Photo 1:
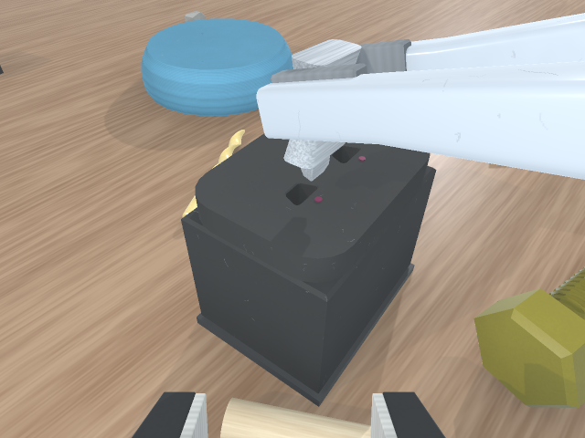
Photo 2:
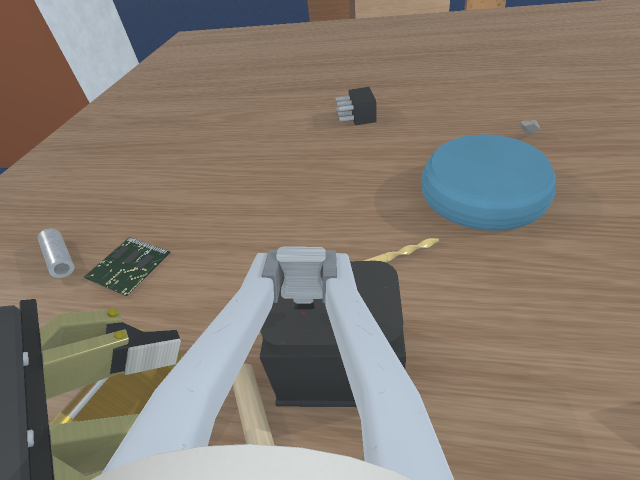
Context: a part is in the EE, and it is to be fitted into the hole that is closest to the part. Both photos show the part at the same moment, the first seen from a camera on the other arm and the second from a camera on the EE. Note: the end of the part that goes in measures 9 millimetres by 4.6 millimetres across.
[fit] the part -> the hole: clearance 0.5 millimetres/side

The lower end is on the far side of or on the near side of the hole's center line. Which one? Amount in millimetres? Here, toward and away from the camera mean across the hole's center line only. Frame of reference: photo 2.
3.3 mm to the near side
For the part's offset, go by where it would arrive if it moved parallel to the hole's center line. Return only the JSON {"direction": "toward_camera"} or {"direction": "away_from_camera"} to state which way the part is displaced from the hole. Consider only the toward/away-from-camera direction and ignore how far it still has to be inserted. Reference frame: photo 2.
{"direction": "toward_camera"}
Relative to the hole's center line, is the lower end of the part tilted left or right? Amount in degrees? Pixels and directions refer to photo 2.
5.7 degrees left
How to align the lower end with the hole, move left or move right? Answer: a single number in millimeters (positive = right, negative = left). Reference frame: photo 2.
-0.1
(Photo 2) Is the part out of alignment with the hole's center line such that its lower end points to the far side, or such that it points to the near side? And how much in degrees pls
2.2 degrees to the far side
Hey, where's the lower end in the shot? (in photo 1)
(312, 173)
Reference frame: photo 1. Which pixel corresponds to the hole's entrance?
(300, 191)
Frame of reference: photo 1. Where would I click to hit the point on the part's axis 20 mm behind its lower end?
(321, 101)
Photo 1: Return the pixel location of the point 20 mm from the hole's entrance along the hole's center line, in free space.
(301, 127)
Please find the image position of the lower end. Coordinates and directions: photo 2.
(303, 300)
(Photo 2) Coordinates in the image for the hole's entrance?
(304, 304)
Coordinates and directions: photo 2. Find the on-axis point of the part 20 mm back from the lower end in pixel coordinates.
(302, 272)
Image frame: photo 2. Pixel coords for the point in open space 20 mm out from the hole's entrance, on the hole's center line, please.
(298, 277)
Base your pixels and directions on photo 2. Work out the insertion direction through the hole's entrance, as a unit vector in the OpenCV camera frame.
[0.11, 0.71, 0.69]
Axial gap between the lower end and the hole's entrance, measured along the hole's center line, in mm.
6.9 mm
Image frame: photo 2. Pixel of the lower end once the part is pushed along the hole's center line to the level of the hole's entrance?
(305, 309)
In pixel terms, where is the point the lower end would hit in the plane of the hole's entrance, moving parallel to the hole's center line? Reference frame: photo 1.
(311, 194)
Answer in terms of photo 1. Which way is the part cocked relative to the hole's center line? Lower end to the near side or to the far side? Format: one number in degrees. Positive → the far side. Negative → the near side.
-4.7
